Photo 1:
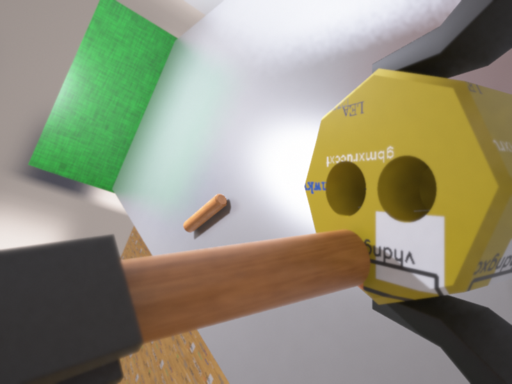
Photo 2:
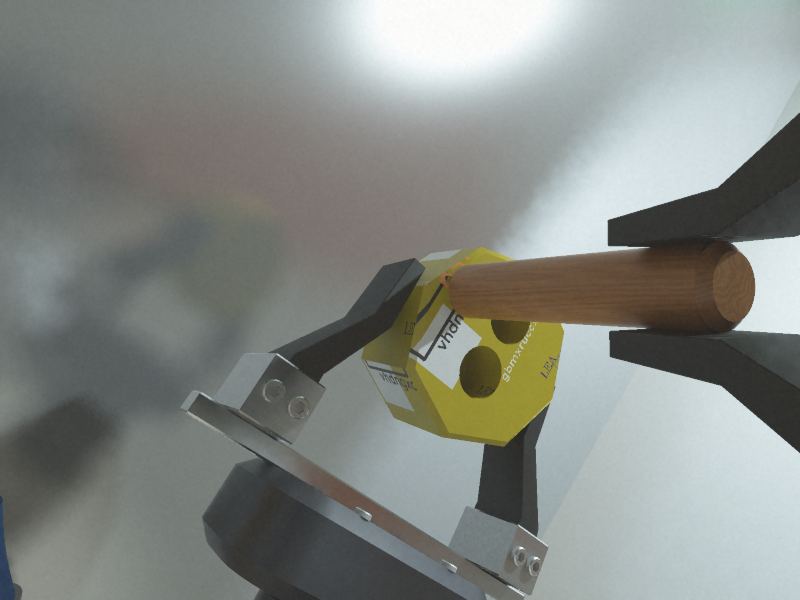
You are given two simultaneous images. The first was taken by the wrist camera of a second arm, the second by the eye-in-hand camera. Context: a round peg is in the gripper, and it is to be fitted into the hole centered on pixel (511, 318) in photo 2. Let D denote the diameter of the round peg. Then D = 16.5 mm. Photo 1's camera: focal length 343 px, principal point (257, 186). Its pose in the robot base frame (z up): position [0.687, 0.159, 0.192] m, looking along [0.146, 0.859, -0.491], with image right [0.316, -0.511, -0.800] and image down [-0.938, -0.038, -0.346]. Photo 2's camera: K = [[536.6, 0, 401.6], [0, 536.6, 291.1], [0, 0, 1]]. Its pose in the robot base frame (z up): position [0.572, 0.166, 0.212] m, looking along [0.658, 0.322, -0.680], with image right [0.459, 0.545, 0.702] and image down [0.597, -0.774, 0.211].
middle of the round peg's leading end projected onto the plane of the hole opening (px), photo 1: (353, 256)
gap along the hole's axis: 1 mm
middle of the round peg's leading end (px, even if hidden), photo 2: (467, 291)
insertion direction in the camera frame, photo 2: [-0.50, 0.01, 0.87]
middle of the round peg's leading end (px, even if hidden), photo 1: (352, 256)
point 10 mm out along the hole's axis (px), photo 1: (319, 188)
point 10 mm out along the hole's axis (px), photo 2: (532, 320)
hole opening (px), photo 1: (344, 188)
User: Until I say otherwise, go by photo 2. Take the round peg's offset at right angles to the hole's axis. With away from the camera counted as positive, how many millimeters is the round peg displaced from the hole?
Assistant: -19 mm
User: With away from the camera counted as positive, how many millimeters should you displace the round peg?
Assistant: 19 mm
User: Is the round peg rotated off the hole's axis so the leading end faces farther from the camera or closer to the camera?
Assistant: farther
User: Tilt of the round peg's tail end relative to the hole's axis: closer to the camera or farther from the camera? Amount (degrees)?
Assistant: 2.3 degrees closer
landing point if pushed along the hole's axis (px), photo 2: (465, 291)
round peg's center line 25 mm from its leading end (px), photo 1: (283, 270)
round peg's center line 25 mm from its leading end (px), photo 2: (520, 290)
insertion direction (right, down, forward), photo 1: [0.86, 0.00, 0.51]
